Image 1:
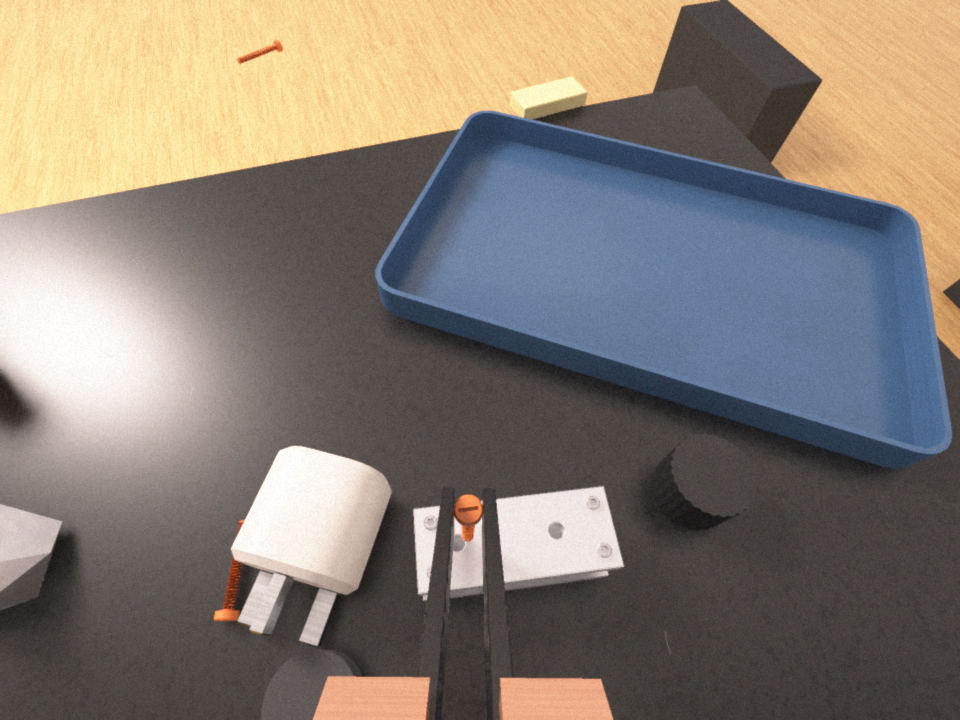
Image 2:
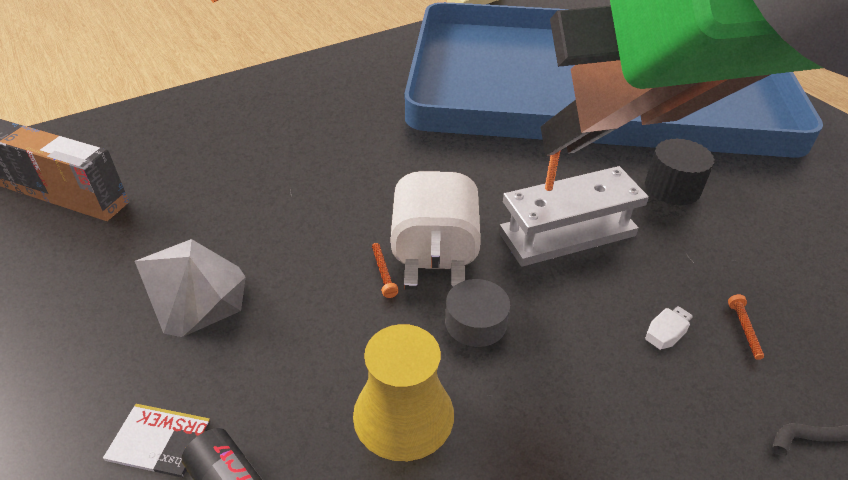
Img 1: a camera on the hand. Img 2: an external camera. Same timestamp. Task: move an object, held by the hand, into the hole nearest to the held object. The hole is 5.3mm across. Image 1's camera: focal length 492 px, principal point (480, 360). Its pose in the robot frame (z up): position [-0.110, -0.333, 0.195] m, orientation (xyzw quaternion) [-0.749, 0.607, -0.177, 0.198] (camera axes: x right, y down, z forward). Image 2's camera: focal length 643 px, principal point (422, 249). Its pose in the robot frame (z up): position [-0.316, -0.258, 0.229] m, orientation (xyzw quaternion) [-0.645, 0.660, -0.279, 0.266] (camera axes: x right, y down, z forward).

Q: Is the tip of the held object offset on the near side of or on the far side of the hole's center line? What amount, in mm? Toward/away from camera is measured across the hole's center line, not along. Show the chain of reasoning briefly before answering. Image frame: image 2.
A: Tip at (548, 188), hole at (540, 202)
Gap along the axis ≈ 7.2 mm
Pushed straight in, it lands at (546, 200)
Its miss has a component of 3.2 px to the far side
Scale that way ≈ 1.32 px/mm
Offset = 3.2 / 1.32 = 2.4 mm
Answer: far side, 2.4 mm
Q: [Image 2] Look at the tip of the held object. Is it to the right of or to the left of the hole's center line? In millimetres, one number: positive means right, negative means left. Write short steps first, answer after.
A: Tip at (548, 188), hole at (540, 202)
Gap along the axis ≈ 7.2 mm
Pushed straight in, it lands at (546, 200)
Its miss has a component of 5.5 px right
Scale that way ≈ 2.09 px/mm
Offset = 5.5 / 2.09 = 2.6 mm
Answer: 2.6
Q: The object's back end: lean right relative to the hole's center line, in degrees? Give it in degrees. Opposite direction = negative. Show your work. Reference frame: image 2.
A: Tip at (548, 188)
20 mm back along its center line: (555, 154)
If it were straight, that would be at (555, 154)
The difference has a component of 0.0 px left
At about 2.23 px/mm, that's 0.0 / 2.23 = 0.0 mm
Its back end leans asin(0.0 / 20) = 0° that way
Answer: 0
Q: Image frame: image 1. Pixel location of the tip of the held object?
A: (467, 535)
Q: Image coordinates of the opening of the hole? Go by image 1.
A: (457, 542)
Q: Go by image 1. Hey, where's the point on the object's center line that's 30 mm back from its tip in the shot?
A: (468, 511)
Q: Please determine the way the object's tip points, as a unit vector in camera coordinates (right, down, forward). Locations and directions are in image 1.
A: [-0.03, 0.51, 0.86]
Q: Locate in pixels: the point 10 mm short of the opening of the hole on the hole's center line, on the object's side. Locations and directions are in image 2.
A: (543, 186)
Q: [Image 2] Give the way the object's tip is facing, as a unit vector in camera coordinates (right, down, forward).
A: [-0.01, 0.71, 0.70]
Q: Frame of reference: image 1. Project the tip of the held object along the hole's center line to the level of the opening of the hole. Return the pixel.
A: (467, 539)
